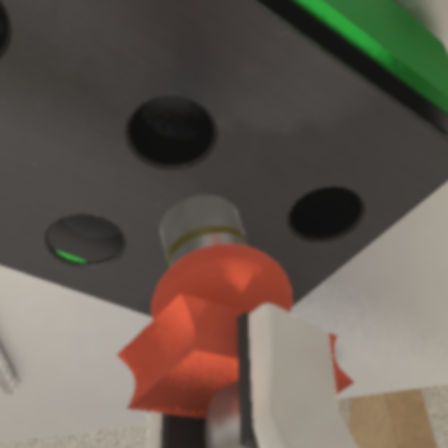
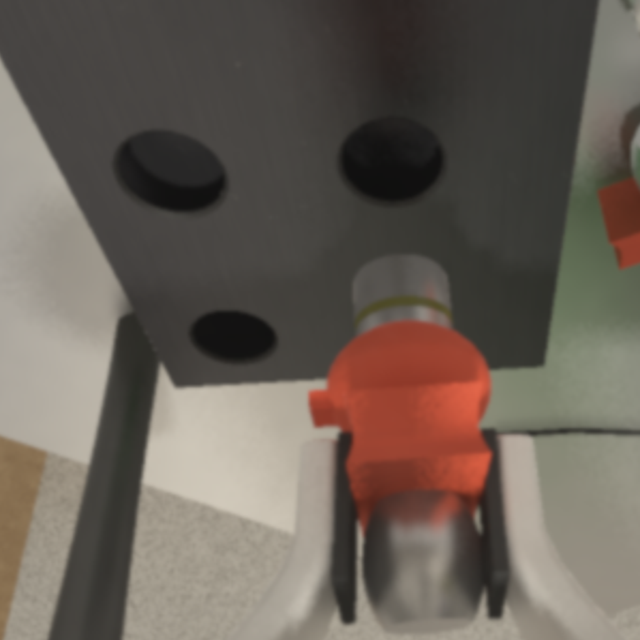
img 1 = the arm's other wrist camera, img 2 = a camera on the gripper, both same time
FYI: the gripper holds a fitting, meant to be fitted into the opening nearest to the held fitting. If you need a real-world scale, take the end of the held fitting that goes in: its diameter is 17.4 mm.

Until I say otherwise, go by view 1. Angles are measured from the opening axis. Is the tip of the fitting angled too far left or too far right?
Too far left

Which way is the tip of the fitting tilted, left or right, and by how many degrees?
Left, 8 degrees

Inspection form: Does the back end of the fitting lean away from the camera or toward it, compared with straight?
The back end leans 4° away from the camera.

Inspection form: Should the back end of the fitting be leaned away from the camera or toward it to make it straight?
The back end should be leaned 4° toward the camera.

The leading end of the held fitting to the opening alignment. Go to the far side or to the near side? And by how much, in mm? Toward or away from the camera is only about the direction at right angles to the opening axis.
Near side, 2.8 mm

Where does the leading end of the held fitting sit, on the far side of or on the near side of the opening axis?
Far side
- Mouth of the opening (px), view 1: (171, 135)
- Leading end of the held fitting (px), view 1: (198, 221)
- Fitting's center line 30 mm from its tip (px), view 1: (231, 337)
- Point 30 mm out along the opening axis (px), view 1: (178, 229)
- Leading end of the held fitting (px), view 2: (400, 281)
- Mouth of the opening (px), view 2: (392, 165)
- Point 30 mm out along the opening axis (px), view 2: (396, 280)
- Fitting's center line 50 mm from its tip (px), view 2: (421, 545)
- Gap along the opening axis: 25.4 mm
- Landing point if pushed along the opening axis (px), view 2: (396, 186)
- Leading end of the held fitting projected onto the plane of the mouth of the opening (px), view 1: (191, 144)

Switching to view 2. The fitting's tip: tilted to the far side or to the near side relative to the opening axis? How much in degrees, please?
Near side, 9°

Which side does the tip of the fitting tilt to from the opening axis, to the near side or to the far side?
Near side
